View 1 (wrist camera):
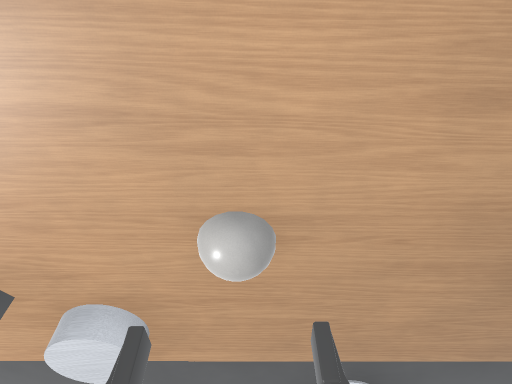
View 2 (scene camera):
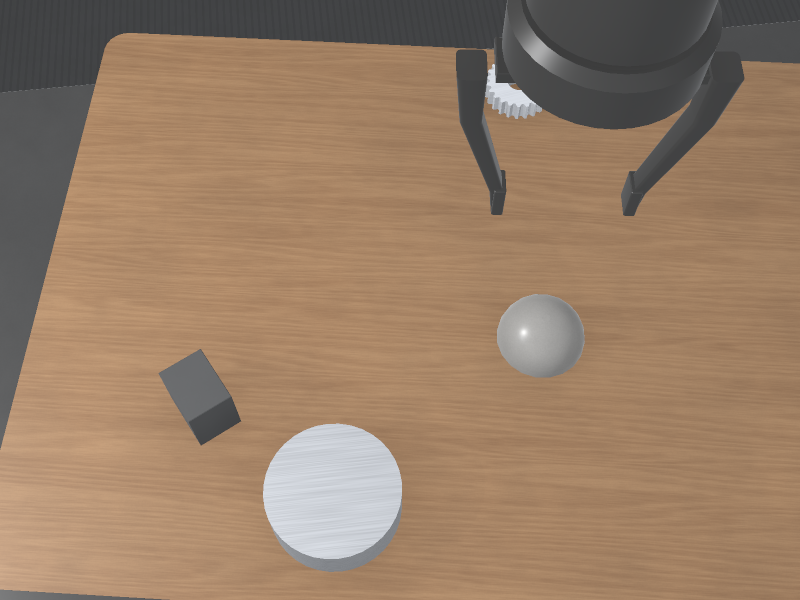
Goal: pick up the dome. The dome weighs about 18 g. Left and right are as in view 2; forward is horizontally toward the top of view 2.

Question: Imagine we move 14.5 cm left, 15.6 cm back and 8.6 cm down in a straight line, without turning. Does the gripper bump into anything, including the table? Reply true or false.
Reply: true
